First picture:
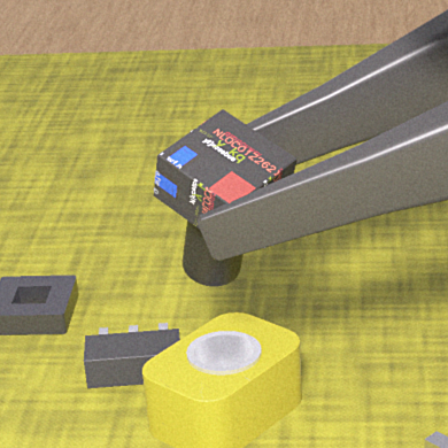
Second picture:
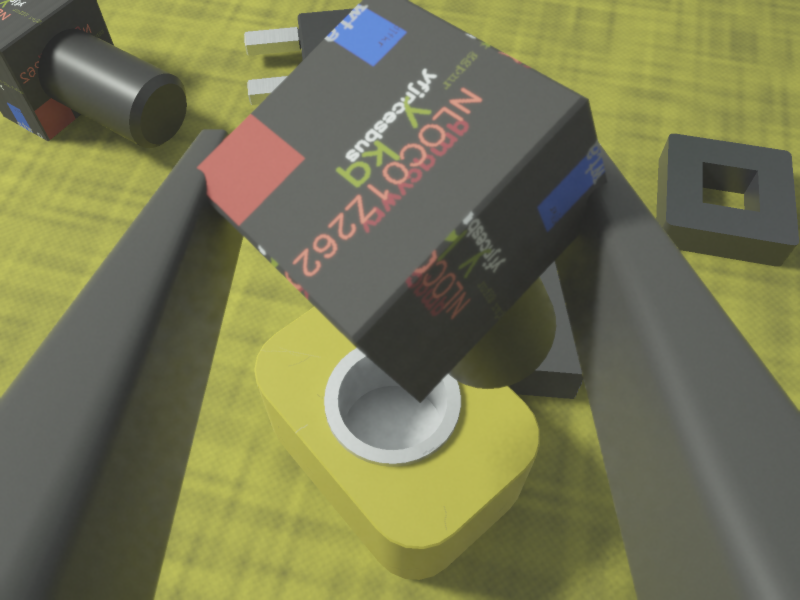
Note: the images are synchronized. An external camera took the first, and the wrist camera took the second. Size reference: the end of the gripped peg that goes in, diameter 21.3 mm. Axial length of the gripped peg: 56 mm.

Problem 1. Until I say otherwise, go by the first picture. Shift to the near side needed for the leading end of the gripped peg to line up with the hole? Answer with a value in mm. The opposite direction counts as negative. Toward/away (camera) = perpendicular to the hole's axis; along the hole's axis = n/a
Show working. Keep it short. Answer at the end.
The first picture: bottom at [210, 267], hole at [223, 350]
The second picture: bottom at [495, 332], hole at [392, 398]
Let g be the gap along the axis, d the offset away from the first picture's camera, and s the offset to the right in the first picture
s ≈ -2.5 mm
In the first picture it looks 30.2 mm out along the axis: 0.85 g + 0.53 d = 30.2
In the second picture it looks 17.5 mm across the axis (right is positive): 0.99 d - 0.12 s = 17.5
Solving: g = 24.7 mm, d = 17.4 mm
So: 17.4

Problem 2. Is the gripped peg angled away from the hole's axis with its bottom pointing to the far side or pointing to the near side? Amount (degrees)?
20 degrees to the far side

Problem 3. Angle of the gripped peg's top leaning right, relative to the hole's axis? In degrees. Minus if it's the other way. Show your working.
Bottom at [210, 267]
50 mm back along its center line: [225, 168]
If it were straight, that would be at [201, 139]
The difference has a component of 21.9 px right
At about 2.97 px/mm, that's 21.9 / 2.97 = 7.4 mm
Its top leans asin(7.4 / 50) = 9° that way, so its bottom points left
So: 9
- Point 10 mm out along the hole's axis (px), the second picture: [392, 375]
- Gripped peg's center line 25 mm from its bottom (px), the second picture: [451, 267]
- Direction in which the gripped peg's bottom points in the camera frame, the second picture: [0.35, 0.40, 0.84]
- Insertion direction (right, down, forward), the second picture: [0.00, 0.53, 0.85]
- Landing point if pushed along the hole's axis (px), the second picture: [481, 394]
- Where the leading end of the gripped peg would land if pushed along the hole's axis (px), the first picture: [215, 326]

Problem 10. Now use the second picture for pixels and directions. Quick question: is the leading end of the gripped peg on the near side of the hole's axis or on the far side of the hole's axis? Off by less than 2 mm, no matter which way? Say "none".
Far side

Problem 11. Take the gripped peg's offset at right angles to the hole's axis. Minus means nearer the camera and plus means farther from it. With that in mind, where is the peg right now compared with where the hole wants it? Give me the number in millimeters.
+2.9 mm
